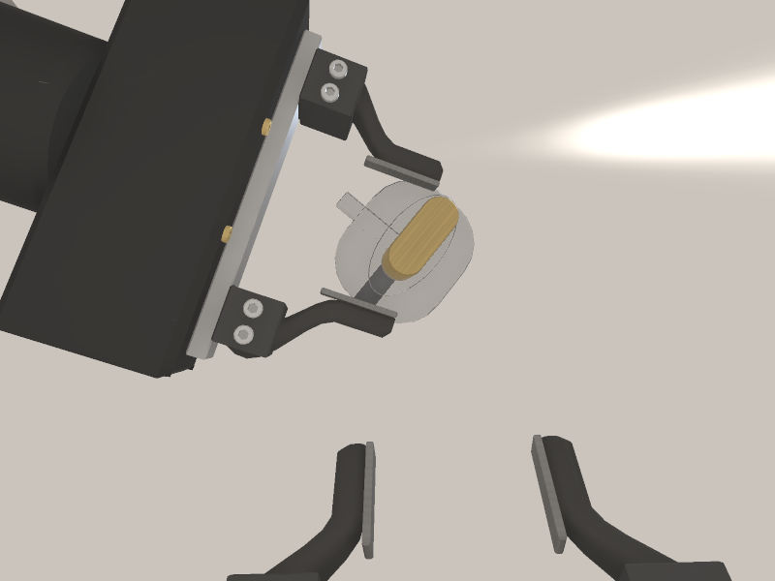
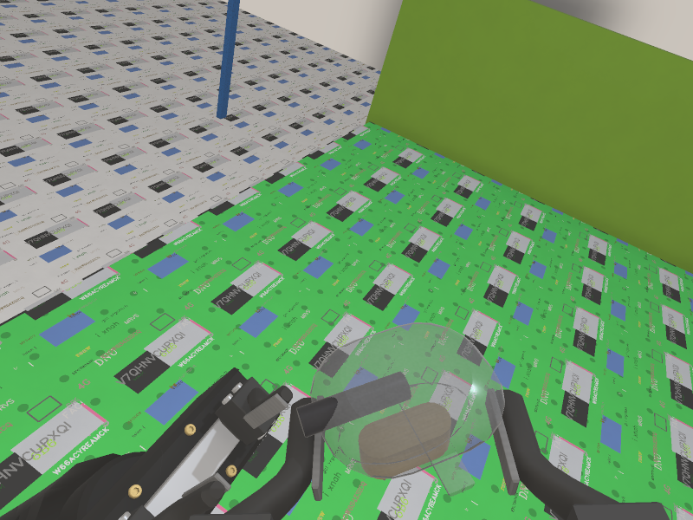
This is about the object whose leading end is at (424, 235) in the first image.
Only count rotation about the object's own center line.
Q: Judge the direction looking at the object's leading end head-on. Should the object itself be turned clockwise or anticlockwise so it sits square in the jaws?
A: anticlockwise
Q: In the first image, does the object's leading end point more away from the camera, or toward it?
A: toward
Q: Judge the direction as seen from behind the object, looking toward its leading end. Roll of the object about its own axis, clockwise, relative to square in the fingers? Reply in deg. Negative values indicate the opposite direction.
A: -21
